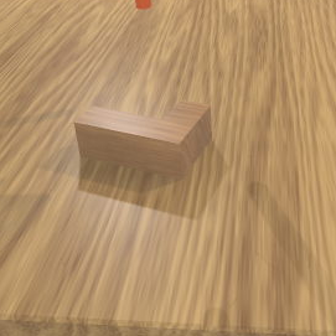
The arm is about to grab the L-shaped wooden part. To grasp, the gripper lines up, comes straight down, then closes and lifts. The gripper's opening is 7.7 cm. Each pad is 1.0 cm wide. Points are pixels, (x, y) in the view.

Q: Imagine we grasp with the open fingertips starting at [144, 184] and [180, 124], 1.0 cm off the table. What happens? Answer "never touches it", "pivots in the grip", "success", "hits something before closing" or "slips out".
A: hits something before closing
